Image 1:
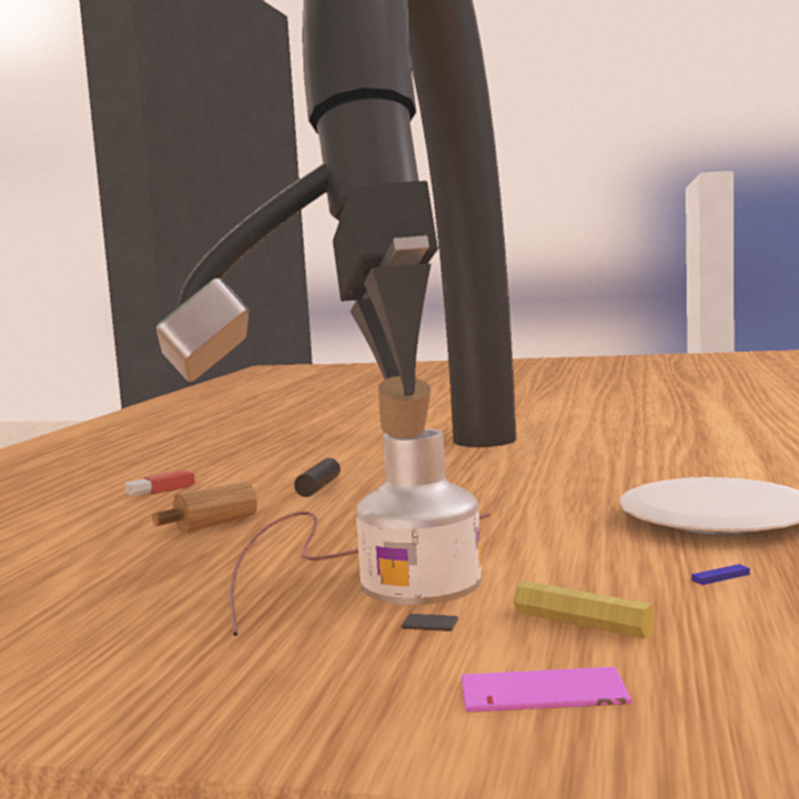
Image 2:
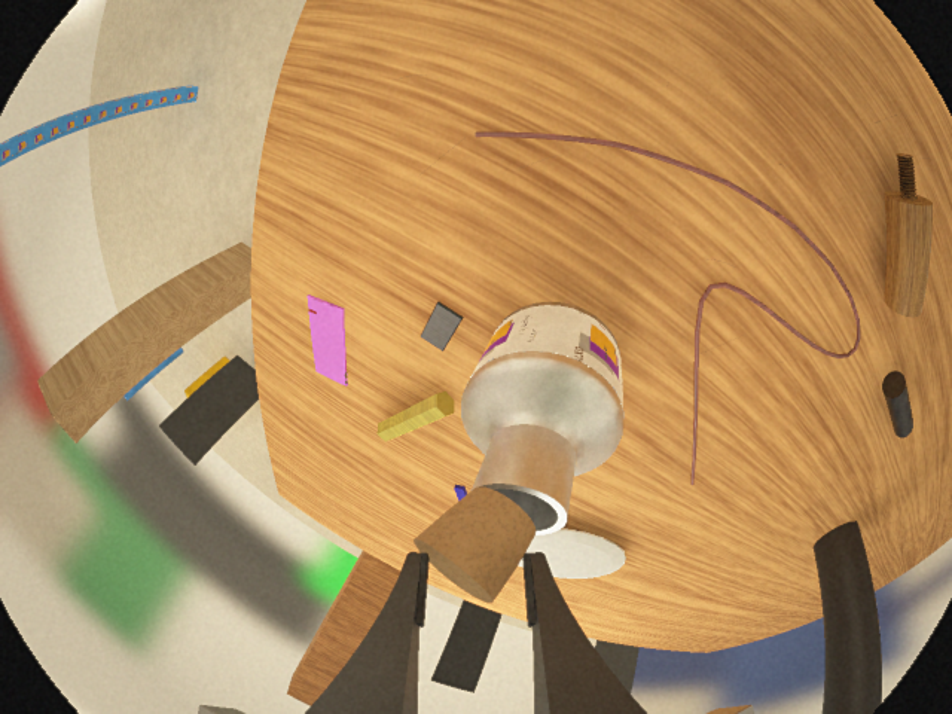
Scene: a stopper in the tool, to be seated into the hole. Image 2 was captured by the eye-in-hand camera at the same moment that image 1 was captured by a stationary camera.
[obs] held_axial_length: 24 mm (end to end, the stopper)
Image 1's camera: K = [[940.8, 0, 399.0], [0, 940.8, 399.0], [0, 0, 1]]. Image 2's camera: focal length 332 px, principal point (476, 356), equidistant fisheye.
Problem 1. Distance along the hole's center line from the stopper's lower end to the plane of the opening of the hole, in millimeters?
5 mm

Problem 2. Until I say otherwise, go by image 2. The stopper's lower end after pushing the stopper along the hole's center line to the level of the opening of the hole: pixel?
(507, 500)

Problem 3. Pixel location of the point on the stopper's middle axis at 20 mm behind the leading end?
(459, 563)

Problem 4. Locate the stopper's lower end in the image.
(502, 514)

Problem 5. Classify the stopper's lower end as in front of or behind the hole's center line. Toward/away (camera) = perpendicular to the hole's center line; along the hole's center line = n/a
in front

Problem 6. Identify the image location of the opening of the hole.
(516, 512)

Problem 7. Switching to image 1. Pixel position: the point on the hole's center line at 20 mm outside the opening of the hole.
(410, 397)

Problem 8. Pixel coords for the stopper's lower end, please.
(402, 427)

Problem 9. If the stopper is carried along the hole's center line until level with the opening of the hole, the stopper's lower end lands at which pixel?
(403, 436)

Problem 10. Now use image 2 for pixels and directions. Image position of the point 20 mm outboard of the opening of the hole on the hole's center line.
(499, 568)

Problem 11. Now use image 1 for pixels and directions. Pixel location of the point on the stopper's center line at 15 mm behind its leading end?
(403, 402)

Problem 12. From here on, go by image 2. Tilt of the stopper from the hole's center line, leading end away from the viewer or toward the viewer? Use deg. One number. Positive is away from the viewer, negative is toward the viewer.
-2.6

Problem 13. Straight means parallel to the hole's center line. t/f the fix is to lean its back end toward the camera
true

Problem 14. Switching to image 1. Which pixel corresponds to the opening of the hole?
(412, 434)

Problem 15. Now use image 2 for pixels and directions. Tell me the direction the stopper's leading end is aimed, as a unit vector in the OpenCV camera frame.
[0.62, -0.48, 0.62]

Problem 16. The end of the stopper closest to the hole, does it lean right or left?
It leans right.

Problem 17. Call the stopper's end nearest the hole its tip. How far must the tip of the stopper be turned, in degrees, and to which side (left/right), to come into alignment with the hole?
20.0 degrees, left
